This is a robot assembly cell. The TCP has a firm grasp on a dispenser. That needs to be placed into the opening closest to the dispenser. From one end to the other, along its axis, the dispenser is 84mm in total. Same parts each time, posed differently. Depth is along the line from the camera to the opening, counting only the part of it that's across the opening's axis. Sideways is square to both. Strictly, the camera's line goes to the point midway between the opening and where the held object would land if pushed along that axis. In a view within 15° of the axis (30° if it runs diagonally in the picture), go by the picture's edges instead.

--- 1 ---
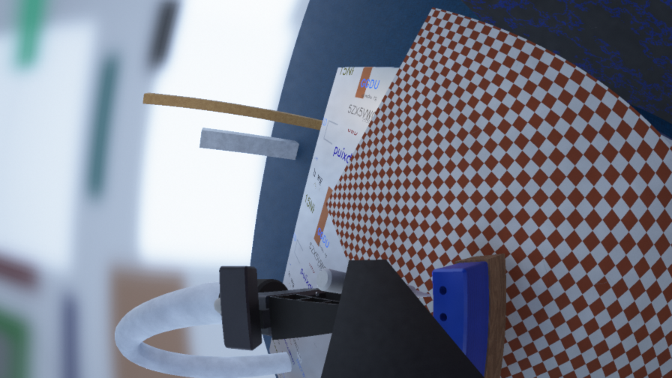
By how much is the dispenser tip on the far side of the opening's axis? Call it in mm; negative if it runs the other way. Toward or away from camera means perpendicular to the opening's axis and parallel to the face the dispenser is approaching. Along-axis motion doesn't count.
-1.0

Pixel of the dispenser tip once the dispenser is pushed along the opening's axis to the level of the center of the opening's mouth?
[444, 290]

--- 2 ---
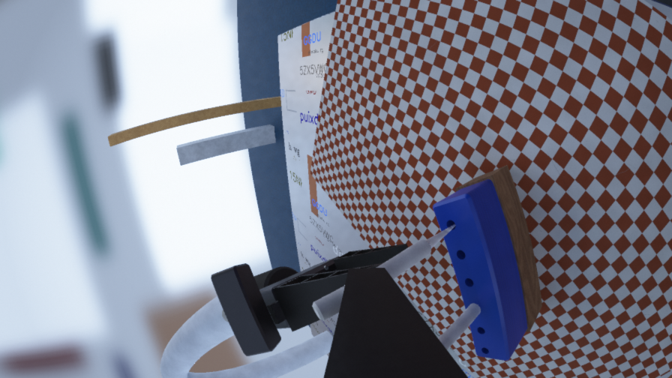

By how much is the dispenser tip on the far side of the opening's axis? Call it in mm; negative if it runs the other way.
-4.0

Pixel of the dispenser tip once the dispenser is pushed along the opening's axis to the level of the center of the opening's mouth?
[456, 223]

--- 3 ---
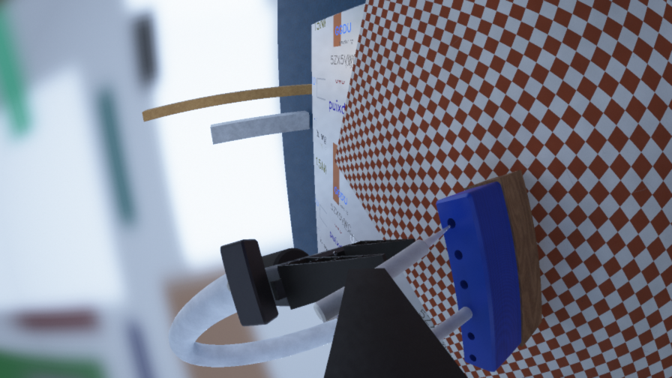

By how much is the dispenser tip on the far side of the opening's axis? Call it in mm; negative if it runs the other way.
1.2

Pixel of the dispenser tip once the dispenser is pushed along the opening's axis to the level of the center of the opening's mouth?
[450, 225]

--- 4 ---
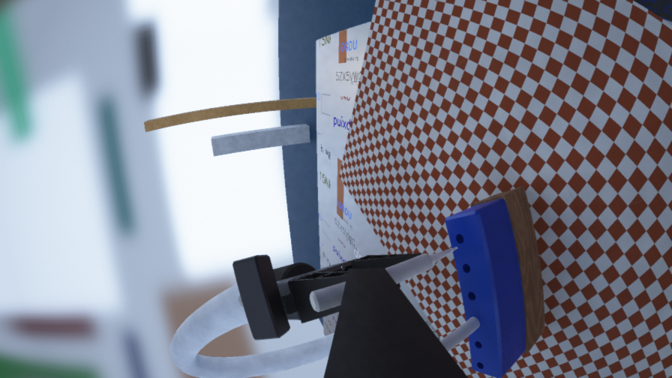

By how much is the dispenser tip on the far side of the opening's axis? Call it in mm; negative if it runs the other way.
-2.5

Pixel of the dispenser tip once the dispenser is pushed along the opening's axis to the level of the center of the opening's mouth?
[465, 243]
